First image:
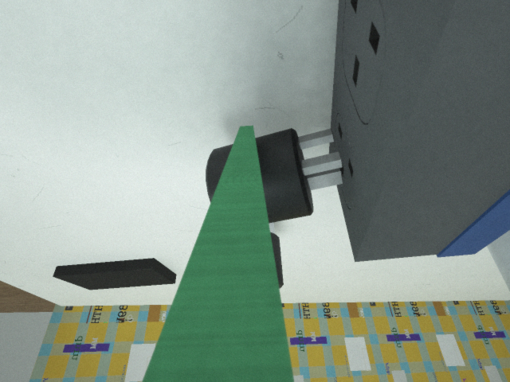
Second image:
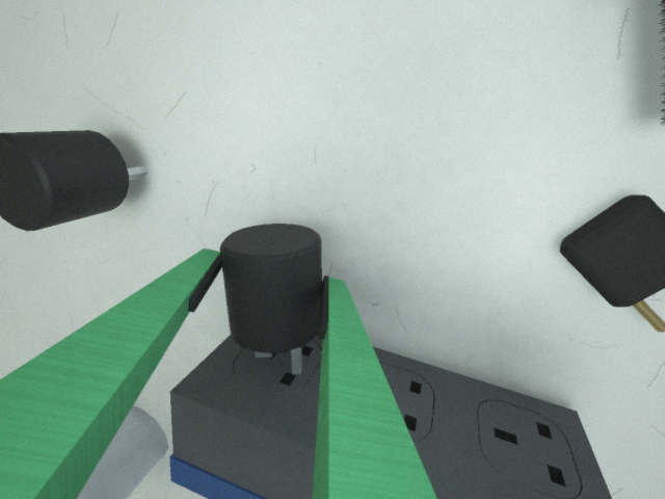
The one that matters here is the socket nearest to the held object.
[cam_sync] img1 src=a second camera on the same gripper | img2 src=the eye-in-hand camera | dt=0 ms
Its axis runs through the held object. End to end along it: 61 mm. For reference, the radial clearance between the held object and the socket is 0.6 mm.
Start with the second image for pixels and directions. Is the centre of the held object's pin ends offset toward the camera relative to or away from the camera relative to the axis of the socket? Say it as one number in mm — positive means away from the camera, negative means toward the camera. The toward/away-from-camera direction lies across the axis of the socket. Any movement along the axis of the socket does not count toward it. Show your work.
The second image: tip at (279, 355), socket at (280, 357)
The first image: tip at (339, 162), socket at (343, 161)
Let g be the gap along the axis, d the offset away from the second image's camera, and s the offset to the right in the second image
s ≈ -0.2 mm
In the second image it looks 1.1 mm out along the axis: 0.76 g + 0.64 d = 1.1
In the first image it looks 1.7 mm out along the axis: 0.98 g + 0.16 d - 0.09 s = 1.7
Solving: g = 1.8 mm, d = -0.4 mm
Answer: -0.4

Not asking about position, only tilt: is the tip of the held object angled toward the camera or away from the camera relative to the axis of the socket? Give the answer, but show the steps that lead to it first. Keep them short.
Tip at (279, 355)
50 mm back along its center line: (273, 260)
If it were straight, that would be at (288, 263)
The difference has a component of 2.3 px away from the camera
At about 0.99 px/mm, that's 2.3 / 0.99 = 2.3 mm
Its rear end leans asin(2.3 / 50) = 3° that way, so its tip points toward the camera
Answer: toward

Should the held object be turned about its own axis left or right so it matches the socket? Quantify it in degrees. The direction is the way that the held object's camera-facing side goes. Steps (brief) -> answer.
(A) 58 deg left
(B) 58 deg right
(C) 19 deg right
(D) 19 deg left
Across its tip, its midline runs from (256, 355) to (303, 355)
Matched to the socket, that would run from (259, 350) to (301, 360)
So it's rolled about 19° right
Answer: D

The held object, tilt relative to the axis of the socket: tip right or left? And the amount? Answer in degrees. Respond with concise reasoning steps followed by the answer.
Tip at (279, 355)
50 mm back along its center line: (273, 260)
If it were straight, that would be at (288, 263)
The difference has a component of 15.6 px left
At about 2.31 px/mm, that's 15.6 / 2.31 = 6.8 mm
Its rear end leans asin(6.8 / 50) = 8° that way, so its tip points right
Answer: right, 8 deg
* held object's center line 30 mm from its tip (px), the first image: (279, 176)
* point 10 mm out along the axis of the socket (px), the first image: (322, 164)
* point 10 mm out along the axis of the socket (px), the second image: (281, 341)
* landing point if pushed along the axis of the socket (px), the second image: (279, 358)
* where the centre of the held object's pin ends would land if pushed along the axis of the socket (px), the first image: (343, 162)

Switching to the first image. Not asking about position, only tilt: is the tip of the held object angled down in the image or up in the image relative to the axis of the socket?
up

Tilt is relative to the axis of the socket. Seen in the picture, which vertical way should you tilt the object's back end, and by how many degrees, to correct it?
Up, 5°
